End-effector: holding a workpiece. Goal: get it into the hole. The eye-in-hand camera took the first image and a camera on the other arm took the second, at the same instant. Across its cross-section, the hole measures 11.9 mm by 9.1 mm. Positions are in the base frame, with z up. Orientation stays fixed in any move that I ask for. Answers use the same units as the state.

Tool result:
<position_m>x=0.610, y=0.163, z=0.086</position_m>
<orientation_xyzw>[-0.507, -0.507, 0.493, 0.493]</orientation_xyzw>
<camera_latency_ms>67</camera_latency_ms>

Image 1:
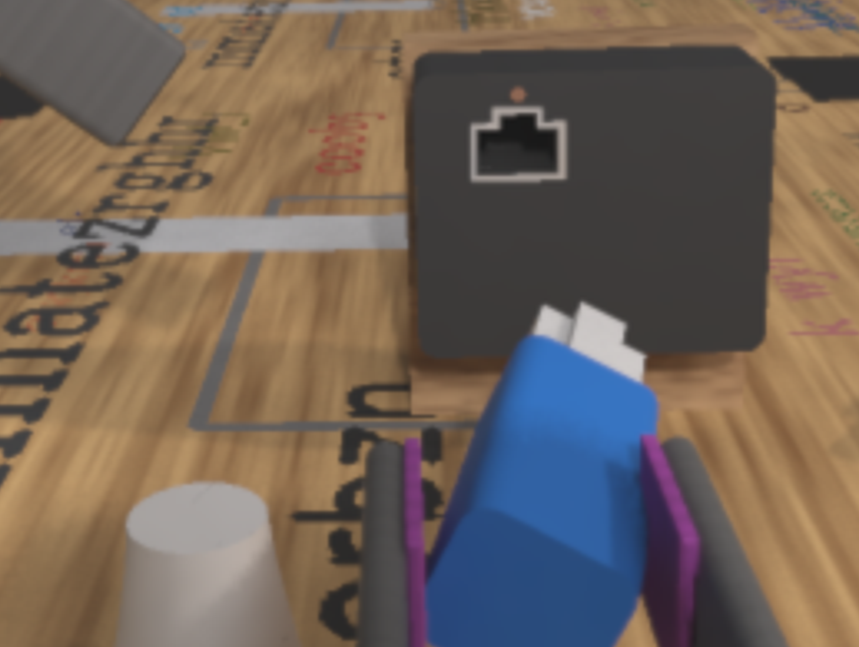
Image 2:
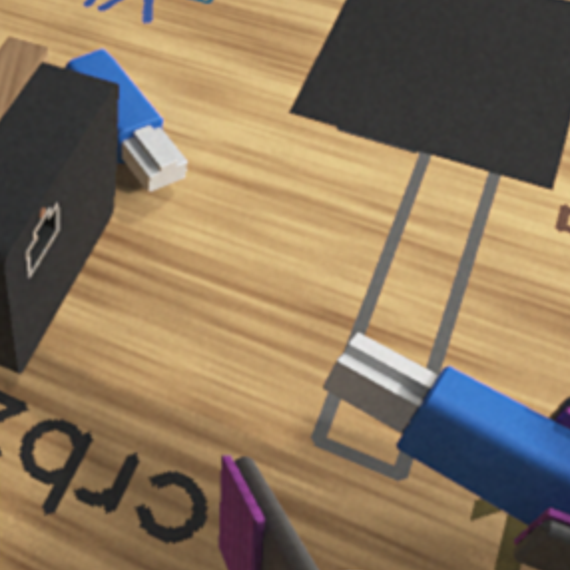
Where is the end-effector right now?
x=0.610, y=0.163, z=0.086
